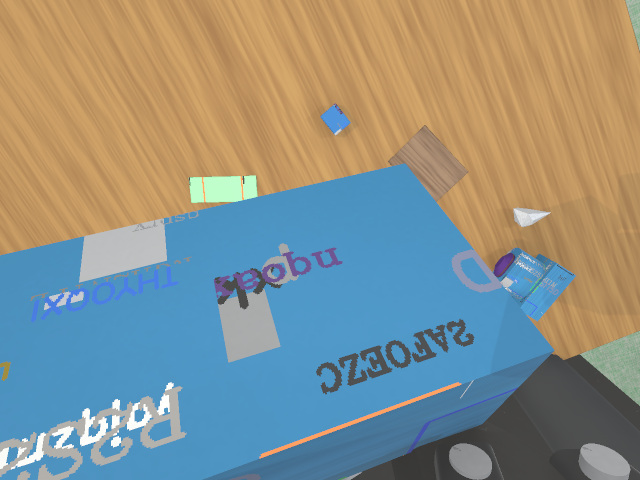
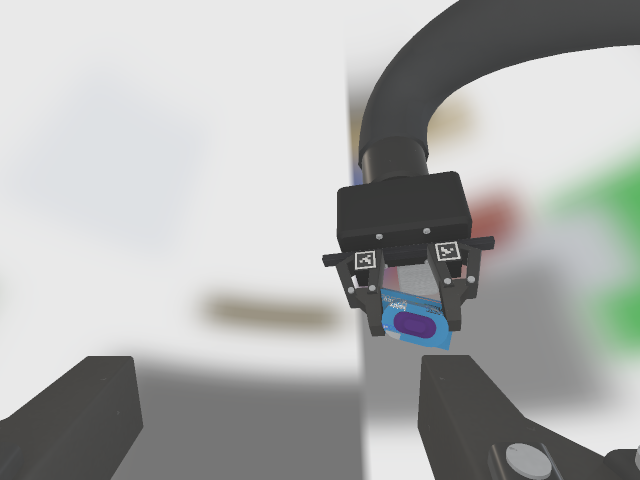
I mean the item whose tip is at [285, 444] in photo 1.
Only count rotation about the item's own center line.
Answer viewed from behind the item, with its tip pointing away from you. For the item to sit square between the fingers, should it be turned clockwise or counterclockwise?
clockwise
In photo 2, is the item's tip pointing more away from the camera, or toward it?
toward
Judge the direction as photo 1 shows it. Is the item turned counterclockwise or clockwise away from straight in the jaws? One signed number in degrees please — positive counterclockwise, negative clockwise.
19
